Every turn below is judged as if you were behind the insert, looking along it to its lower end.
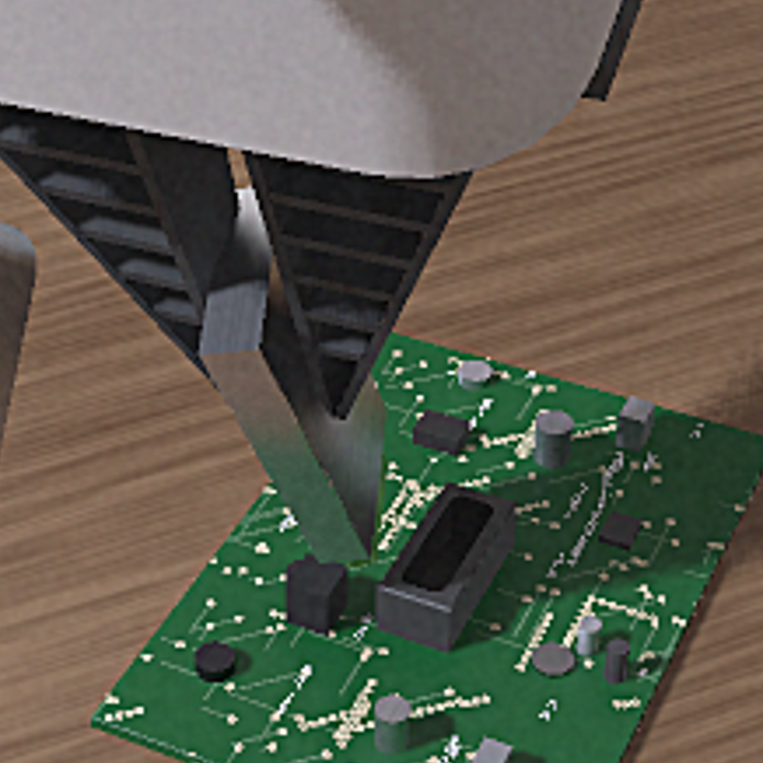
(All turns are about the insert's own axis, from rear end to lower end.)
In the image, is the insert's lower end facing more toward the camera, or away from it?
away
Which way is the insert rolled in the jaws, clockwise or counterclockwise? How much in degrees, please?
15° counterclockwise
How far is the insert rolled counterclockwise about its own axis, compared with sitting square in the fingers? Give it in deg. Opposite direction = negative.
15
